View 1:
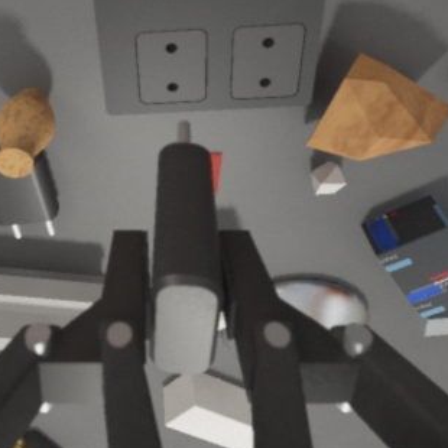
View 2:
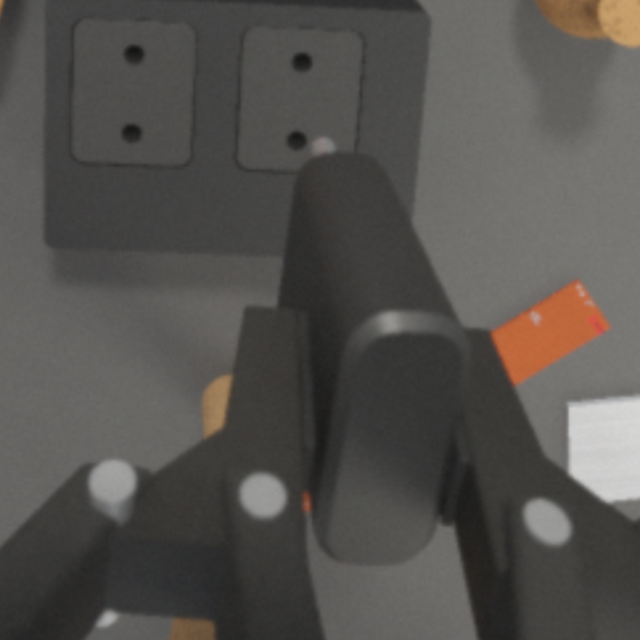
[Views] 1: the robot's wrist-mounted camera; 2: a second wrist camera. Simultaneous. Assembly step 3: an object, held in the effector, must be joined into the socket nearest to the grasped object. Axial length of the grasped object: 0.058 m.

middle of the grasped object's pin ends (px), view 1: x=182, y=148
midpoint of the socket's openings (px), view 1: x=172, y=68
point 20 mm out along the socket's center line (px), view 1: x=175, y=98
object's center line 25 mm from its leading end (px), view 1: x=183, y=210
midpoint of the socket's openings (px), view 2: x=299, y=102
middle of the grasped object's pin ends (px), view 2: x=314, y=197
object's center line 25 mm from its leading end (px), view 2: x=340, y=280
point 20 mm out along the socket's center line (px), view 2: x=305, y=137
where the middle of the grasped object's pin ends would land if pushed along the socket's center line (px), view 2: x=299, y=101
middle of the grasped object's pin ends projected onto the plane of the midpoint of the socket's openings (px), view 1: x=172, y=68

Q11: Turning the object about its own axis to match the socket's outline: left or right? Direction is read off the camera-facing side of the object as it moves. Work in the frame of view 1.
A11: left

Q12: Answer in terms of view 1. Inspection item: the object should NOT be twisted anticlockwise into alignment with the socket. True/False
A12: False

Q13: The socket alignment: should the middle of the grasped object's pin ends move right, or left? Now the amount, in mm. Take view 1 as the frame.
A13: 0.0 mm

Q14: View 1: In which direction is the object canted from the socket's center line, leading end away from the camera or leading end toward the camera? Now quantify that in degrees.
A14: away, 2°

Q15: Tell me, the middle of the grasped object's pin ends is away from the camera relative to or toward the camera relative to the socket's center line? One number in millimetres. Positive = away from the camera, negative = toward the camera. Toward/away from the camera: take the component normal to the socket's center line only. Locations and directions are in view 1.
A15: 0.1

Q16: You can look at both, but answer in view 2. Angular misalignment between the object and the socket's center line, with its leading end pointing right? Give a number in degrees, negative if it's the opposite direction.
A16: -4

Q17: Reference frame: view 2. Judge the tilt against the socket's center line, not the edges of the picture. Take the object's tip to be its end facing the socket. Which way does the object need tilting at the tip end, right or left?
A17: Right
